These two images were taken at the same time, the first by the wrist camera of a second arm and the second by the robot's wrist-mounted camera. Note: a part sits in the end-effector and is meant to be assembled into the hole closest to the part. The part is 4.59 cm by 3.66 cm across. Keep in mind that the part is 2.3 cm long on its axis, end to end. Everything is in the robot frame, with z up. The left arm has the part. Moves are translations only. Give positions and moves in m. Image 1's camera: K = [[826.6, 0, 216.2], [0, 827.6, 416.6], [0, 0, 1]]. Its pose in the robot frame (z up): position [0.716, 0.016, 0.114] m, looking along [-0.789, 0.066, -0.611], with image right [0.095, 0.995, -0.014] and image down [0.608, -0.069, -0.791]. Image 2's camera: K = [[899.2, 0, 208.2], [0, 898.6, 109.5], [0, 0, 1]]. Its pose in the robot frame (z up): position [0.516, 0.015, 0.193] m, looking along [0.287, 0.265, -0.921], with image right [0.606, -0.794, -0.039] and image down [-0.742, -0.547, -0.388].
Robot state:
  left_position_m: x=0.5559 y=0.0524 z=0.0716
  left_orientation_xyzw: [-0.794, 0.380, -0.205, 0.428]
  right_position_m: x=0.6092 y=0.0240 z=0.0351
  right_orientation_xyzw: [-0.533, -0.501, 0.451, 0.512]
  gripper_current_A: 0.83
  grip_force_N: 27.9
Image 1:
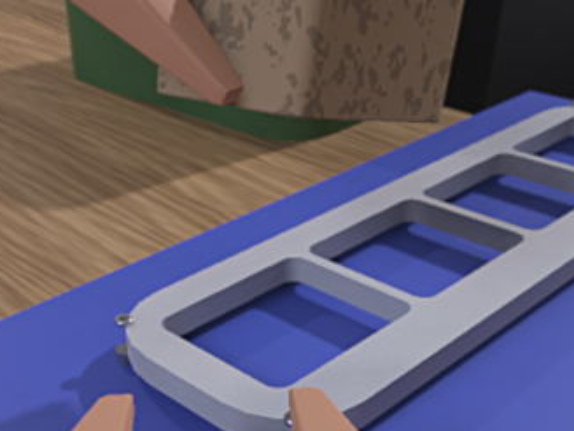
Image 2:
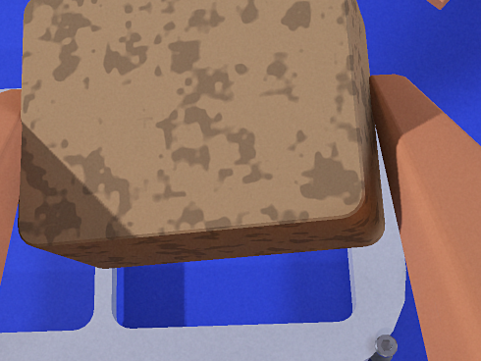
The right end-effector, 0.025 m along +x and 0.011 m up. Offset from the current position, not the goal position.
x=0.0250 y=0.0000 z=0.0110

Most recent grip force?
27.9 N

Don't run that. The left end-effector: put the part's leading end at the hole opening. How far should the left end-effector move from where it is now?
x=-0.0010 y=-0.0008 z=-0.0467
